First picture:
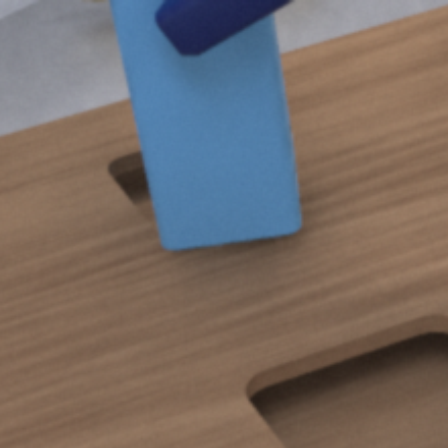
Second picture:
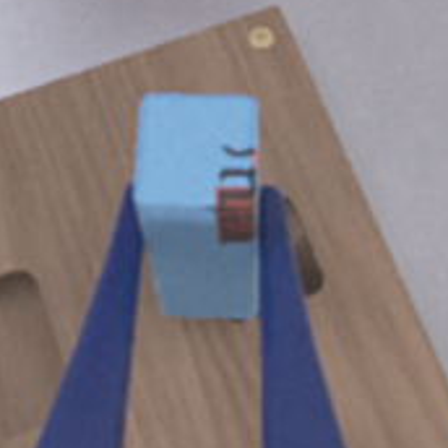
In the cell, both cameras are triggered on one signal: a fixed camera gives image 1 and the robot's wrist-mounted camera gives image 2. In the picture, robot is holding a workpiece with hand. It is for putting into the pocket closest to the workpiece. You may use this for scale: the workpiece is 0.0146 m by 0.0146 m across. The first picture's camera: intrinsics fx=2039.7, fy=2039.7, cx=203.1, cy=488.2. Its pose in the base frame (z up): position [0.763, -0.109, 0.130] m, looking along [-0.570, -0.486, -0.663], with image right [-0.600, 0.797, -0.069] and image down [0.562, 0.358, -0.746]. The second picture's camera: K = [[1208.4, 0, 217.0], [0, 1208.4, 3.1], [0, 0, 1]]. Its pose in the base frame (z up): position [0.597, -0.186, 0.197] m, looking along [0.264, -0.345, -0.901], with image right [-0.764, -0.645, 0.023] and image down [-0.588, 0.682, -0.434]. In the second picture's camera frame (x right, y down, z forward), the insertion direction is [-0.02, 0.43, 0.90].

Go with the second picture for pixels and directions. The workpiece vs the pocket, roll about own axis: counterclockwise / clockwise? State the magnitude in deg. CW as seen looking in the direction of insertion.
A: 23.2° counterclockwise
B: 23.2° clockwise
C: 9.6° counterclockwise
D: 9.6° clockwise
B
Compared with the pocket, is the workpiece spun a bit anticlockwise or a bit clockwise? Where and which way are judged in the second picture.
clockwise
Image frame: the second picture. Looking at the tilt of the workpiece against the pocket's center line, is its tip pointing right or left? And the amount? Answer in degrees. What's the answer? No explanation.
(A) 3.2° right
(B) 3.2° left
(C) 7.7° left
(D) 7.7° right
A
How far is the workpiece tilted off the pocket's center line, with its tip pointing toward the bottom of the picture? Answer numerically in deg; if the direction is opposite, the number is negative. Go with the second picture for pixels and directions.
5.1
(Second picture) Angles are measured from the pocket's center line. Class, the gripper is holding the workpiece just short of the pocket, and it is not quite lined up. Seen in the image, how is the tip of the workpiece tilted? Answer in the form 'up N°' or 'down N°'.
down 5.1°
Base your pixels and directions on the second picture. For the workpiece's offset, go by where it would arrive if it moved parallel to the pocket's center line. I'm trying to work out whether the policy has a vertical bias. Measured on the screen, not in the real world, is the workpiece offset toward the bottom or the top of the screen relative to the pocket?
Bottom
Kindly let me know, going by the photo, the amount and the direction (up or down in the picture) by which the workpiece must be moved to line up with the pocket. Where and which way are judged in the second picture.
Up, 3 mm
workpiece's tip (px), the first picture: (230, 206)
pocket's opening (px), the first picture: (201, 177)
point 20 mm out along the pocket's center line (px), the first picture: (187, 10)
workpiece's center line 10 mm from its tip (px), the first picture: (216, 127)
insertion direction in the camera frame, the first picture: [0.07, 0.75, 0.66]
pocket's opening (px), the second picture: (259, 257)
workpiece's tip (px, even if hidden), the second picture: (211, 272)
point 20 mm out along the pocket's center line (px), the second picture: (266, 222)
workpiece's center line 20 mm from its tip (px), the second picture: (206, 227)
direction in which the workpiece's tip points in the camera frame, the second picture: [0.03, 0.51, 0.86]
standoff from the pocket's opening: 1 mm
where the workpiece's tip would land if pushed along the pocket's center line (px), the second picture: (211, 274)
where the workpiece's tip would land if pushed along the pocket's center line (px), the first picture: (231, 214)
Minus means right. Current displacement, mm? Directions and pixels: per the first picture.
-3 mm
